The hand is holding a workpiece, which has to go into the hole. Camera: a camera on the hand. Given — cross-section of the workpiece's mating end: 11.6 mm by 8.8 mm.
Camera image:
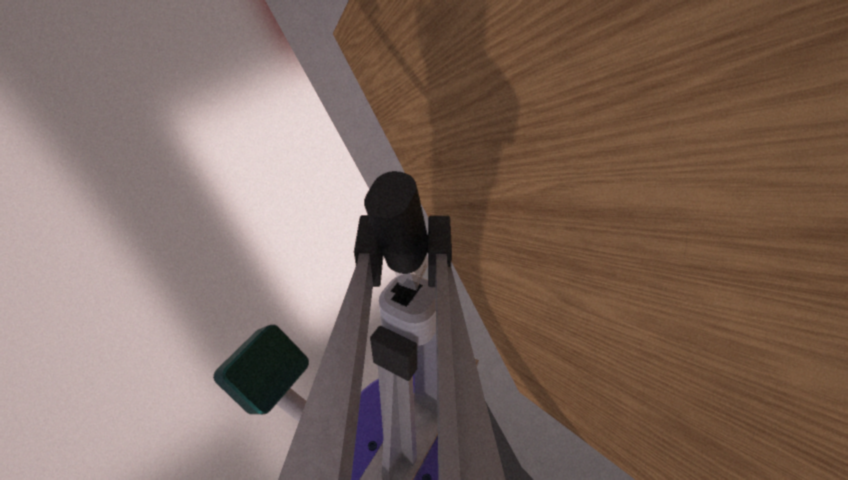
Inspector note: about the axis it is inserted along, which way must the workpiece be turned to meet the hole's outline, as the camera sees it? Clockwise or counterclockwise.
clockwise
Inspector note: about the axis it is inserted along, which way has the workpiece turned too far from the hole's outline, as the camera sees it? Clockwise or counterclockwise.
counterclockwise
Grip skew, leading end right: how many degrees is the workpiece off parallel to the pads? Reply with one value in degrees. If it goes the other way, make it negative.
+7
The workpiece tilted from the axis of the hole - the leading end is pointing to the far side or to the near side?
Far side
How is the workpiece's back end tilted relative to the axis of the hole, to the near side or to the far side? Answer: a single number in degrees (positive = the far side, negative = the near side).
-14
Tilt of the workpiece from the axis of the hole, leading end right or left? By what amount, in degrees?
Right, 8 degrees
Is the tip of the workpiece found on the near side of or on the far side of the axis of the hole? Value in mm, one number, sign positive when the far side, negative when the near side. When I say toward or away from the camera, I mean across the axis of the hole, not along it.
+3
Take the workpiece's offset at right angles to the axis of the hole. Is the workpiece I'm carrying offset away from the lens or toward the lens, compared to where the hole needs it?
It's offset away from the lens.
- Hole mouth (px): (406, 292)
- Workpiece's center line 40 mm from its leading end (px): (394, 208)
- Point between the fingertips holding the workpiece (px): (405, 233)
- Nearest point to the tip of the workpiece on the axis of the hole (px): (406, 279)
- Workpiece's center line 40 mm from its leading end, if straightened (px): (412, 183)
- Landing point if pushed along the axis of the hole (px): (414, 286)
